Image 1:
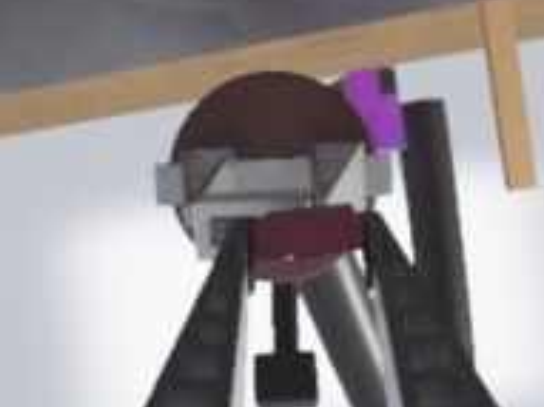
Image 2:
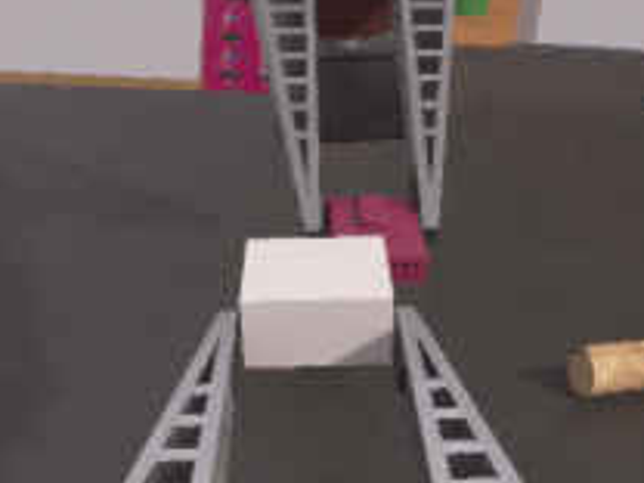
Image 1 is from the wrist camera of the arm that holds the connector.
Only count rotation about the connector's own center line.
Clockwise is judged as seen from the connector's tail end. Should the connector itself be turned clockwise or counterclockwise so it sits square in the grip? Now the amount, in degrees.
Clockwise, 3.8°
